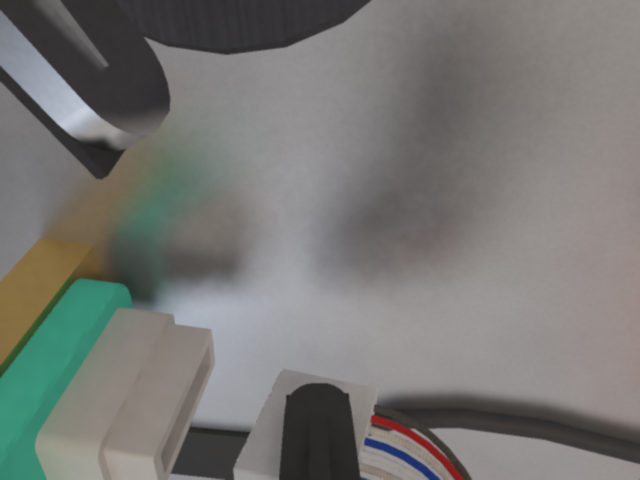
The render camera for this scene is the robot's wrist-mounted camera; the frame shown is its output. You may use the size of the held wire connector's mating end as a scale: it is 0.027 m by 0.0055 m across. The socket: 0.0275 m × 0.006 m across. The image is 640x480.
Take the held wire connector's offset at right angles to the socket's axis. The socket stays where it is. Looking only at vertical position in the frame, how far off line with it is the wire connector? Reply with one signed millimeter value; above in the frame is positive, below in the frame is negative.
-1.2 mm
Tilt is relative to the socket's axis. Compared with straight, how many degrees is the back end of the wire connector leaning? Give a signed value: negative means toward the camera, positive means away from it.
-4°
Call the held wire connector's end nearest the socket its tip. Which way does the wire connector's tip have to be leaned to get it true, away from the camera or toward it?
Toward
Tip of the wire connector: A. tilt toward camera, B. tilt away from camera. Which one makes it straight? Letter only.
A
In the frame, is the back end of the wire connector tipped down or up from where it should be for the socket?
down
